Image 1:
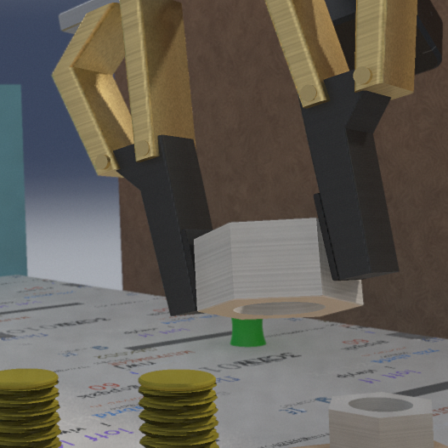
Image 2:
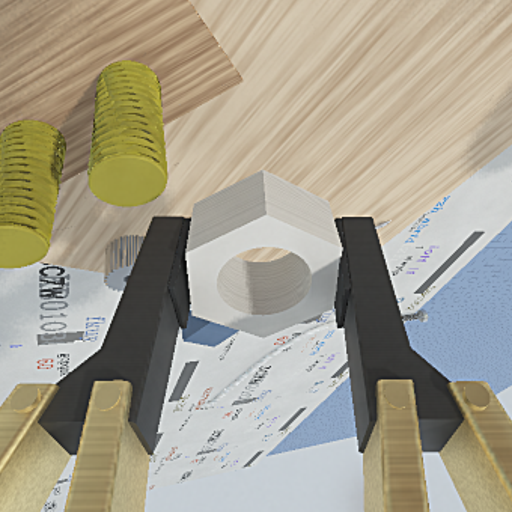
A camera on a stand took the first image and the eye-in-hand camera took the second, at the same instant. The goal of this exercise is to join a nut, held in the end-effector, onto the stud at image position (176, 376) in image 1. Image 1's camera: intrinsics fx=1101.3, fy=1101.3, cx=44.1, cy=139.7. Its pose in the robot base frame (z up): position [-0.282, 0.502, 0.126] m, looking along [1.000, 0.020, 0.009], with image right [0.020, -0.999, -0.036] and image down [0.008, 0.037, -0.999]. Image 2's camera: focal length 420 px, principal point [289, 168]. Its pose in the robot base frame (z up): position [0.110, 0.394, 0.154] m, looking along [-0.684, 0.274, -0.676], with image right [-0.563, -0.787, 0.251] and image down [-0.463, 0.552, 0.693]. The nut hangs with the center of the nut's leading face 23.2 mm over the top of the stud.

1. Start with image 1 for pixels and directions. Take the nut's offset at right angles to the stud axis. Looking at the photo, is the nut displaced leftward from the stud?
No

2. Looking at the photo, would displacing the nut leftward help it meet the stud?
Yes

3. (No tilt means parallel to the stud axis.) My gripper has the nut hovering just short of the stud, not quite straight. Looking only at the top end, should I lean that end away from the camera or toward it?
Toward the camera.

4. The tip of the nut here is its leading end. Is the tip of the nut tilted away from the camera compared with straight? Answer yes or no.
no

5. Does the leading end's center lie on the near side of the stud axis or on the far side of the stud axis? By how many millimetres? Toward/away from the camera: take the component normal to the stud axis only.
near side, 23.3 mm

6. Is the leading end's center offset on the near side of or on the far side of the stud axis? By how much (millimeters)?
near side, 23.3 mm
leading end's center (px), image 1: [279, 308]
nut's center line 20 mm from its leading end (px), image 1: [274, 236]
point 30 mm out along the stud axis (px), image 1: [173, 275]
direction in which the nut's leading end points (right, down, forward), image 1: [0.01, 0.96, -0.29]
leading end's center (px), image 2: [261, 231]
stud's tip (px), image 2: [128, 183]
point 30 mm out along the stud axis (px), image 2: [127, 266]
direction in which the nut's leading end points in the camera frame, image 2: [-0.10, -0.52, 0.85]
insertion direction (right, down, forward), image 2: [-0.25, -0.69, 0.68]
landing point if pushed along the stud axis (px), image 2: [247, 177]
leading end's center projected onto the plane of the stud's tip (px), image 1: [282, 394]

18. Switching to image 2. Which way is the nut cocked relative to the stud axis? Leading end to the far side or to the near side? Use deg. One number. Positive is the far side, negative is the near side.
13.6

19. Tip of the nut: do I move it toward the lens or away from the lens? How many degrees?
Toward the lens, 13.6°
